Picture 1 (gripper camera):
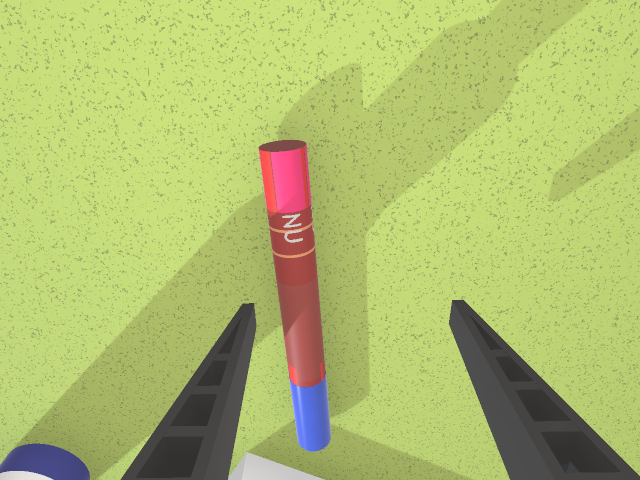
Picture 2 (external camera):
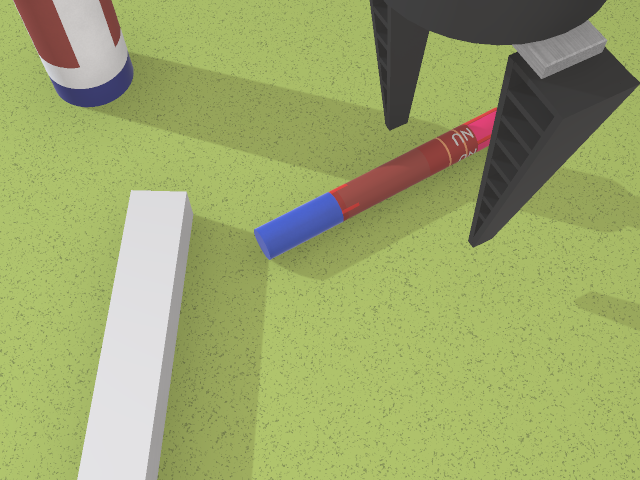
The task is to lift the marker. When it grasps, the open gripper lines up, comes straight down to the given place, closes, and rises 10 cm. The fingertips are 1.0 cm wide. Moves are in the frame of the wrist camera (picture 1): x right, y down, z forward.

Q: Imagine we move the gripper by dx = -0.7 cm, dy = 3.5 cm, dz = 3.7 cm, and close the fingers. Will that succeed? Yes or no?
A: Yes

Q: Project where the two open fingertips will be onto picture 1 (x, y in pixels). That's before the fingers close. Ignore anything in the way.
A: (251, 378) and (407, 376)

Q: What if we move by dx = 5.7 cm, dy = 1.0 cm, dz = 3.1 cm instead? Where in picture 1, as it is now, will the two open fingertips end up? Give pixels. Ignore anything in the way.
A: (400, 324) and (562, 322)
